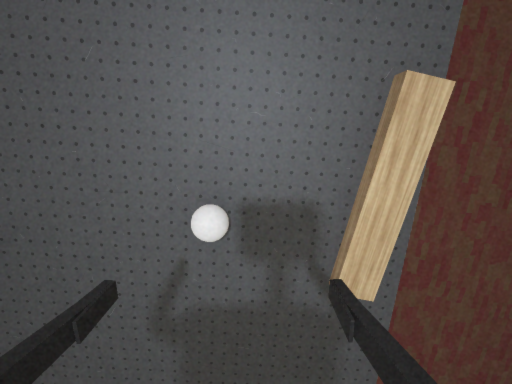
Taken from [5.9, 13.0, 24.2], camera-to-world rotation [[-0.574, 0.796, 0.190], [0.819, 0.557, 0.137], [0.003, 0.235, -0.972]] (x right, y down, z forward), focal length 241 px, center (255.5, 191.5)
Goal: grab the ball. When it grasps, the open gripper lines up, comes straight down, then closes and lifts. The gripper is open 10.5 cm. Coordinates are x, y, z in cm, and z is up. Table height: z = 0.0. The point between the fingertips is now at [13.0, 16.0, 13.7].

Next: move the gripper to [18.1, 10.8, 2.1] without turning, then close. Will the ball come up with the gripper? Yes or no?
No

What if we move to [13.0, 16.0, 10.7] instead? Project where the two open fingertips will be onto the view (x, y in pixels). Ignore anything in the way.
[145, 259] and [314, 258]

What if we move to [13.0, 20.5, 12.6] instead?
[200, 317] and [385, 316]
